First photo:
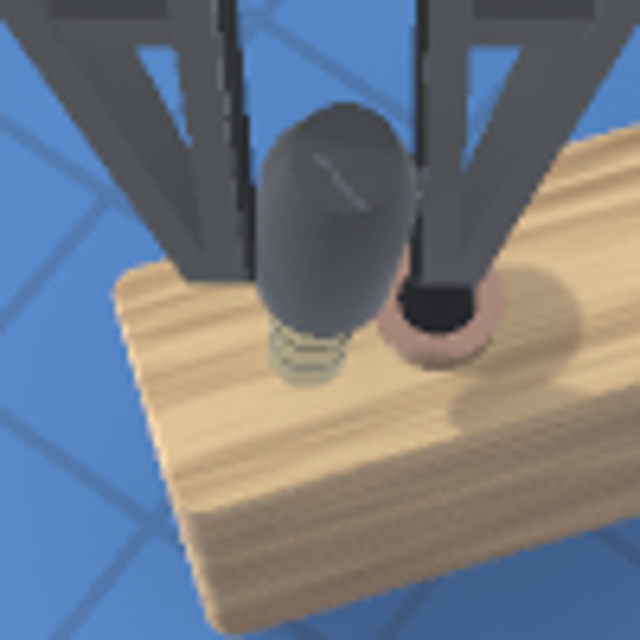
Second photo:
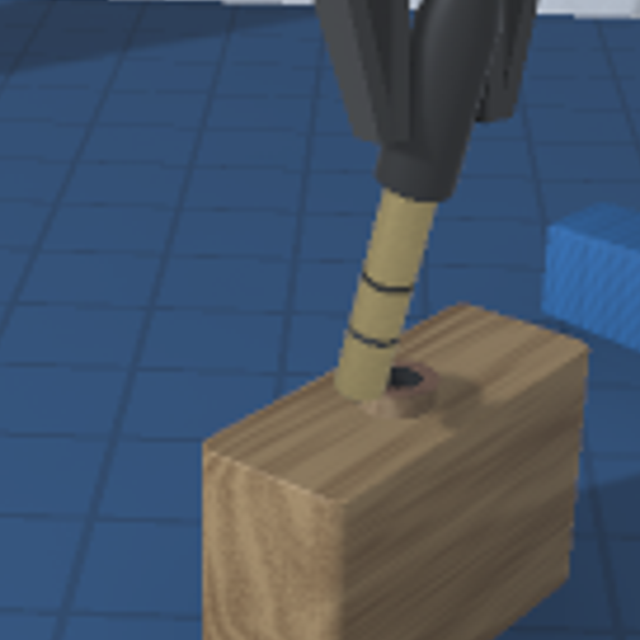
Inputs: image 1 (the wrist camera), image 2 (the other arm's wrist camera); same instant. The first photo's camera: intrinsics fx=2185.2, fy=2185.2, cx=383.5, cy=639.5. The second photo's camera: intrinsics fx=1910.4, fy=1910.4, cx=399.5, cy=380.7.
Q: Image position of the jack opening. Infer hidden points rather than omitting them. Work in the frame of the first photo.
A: [438, 298]

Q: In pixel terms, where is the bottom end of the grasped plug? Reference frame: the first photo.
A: [306, 351]

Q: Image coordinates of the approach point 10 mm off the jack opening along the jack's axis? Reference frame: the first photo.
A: [441, 245]

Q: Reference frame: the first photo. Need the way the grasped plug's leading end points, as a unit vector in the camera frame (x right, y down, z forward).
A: [-0.07, 0.06, 1.00]

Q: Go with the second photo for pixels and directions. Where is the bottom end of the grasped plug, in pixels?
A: [357, 392]

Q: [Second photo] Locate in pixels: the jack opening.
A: [397, 378]

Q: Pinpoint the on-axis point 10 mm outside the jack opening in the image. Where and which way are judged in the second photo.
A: [400, 307]

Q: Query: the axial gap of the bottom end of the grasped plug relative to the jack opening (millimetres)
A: 3.6

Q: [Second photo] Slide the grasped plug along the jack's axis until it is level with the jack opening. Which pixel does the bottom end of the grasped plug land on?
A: [356, 417]

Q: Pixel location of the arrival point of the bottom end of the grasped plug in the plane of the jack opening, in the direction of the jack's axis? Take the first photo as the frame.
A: [307, 369]

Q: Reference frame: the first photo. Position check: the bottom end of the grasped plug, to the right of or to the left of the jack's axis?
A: left

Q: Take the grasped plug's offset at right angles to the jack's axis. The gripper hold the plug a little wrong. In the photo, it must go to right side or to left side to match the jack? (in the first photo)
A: Right side

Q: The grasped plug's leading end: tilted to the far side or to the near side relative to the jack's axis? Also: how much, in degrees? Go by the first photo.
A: 12.7° to the far side

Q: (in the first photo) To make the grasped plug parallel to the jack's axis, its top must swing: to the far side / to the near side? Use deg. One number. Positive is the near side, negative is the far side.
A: -12.7

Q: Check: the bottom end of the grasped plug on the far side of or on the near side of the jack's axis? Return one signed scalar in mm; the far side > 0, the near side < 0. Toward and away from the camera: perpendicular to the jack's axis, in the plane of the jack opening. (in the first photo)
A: -6.2

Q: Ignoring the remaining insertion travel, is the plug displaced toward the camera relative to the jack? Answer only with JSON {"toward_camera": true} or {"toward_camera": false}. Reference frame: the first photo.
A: {"toward_camera": true}

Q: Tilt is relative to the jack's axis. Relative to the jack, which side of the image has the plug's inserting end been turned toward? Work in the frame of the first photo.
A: Left

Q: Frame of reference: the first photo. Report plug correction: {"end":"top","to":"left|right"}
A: {"end":"top","to":"left"}

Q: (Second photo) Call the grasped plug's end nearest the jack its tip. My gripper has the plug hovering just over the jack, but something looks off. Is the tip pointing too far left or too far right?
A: Too far left.

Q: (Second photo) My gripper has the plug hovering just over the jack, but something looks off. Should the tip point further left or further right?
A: Further right.
